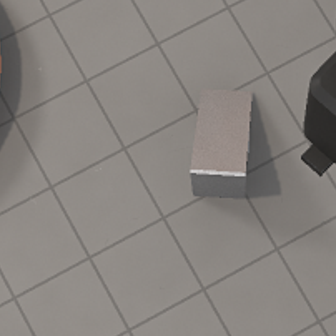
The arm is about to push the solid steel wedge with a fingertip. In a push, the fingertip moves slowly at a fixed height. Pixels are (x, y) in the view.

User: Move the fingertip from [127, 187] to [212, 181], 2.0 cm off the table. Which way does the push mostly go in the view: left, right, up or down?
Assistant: right

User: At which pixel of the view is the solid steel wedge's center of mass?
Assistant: [221, 151]

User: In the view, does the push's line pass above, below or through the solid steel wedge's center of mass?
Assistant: Below it

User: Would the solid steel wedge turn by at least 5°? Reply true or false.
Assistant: true
